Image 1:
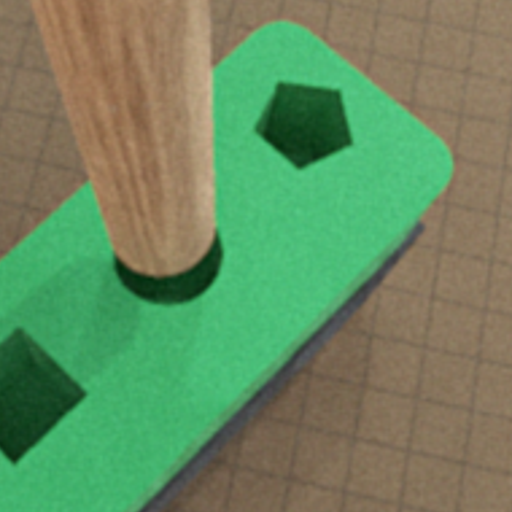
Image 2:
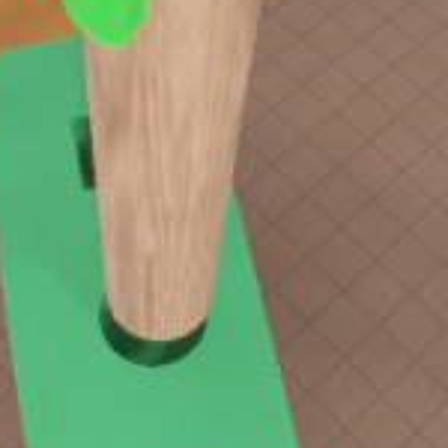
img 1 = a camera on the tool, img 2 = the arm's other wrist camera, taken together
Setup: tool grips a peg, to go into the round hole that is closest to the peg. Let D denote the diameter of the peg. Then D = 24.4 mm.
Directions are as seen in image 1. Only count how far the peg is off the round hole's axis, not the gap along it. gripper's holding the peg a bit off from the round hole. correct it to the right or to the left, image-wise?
to the right

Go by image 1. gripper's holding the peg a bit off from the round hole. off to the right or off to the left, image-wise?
to the left

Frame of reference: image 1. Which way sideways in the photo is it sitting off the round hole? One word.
left

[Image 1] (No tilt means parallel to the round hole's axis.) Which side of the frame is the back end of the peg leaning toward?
Left

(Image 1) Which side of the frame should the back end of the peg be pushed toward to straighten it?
Right

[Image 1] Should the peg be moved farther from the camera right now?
No

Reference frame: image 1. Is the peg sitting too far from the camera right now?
Yes

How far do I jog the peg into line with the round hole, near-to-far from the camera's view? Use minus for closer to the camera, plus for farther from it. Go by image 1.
-1.2 mm
